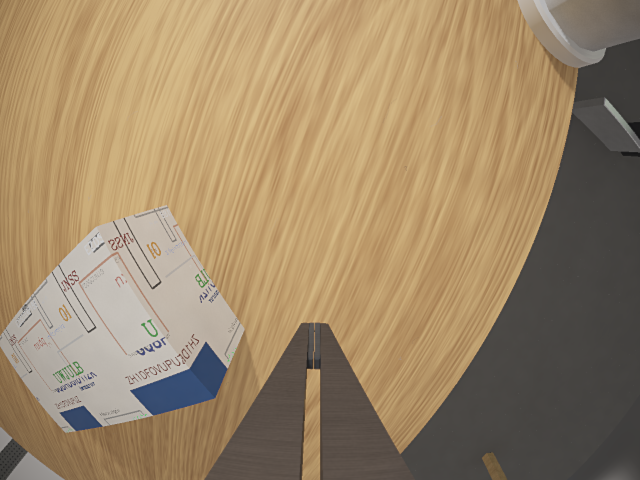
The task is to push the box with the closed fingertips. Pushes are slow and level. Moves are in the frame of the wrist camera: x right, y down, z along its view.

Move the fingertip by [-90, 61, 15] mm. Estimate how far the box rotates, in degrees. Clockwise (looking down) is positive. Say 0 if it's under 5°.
17

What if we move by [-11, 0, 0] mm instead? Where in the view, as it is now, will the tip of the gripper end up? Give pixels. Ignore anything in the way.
[288, 326]

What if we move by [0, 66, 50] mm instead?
[316, 396]

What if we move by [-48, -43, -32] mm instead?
[175, 227]

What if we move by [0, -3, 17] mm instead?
[315, 311]
